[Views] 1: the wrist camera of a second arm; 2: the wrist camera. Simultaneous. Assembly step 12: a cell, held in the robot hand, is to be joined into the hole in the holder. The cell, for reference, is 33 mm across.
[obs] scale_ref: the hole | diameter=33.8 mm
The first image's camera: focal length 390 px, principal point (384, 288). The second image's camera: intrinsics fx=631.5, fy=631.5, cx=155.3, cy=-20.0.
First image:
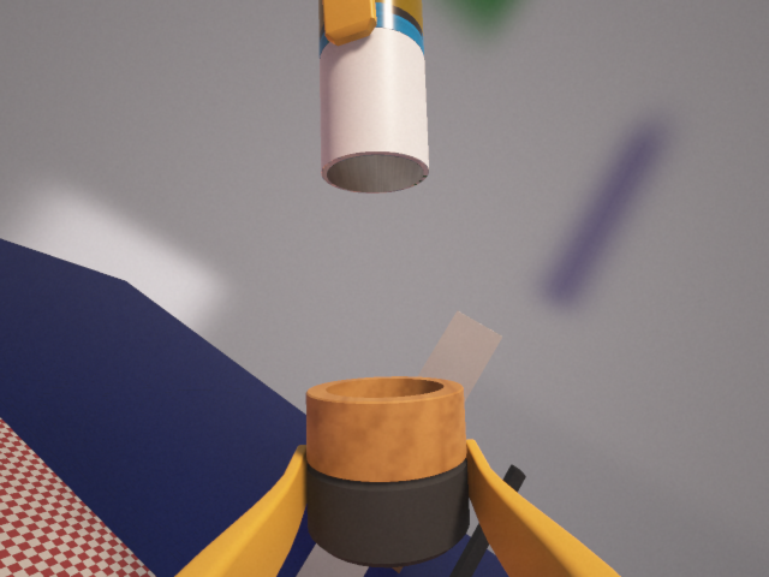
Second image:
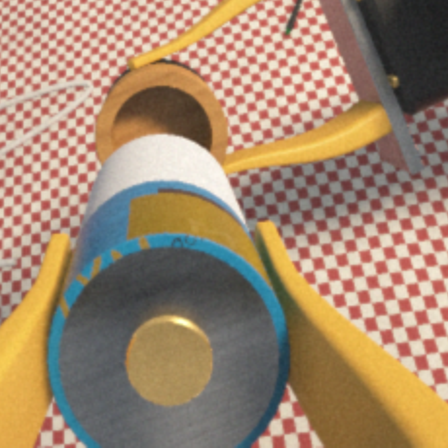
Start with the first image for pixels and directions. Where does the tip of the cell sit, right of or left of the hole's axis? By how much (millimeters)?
Left, 1.0 mm
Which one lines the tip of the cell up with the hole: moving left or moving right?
Right
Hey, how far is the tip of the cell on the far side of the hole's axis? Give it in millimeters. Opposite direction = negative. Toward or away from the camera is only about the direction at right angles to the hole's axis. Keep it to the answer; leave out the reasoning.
1.9
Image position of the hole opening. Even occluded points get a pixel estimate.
(384, 386)
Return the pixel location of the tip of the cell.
(375, 176)
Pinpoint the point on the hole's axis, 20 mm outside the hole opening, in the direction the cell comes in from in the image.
(382, 317)
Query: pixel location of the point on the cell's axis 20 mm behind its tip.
(373, 114)
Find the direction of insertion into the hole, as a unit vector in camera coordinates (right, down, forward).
[0.03, 1.00, -0.09]
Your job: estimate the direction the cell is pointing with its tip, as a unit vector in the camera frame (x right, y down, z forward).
[0.03, 1.00, -0.09]
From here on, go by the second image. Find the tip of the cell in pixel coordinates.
(161, 205)
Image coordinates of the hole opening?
(161, 136)
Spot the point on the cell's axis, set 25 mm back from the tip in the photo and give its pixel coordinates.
(163, 249)
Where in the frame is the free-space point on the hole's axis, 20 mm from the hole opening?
(162, 151)
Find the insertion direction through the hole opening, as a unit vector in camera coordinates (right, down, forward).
[-0.01, 0.02, 1.00]
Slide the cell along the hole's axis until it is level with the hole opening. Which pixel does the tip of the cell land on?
(157, 141)
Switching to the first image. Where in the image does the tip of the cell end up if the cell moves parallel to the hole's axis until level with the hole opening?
(381, 385)
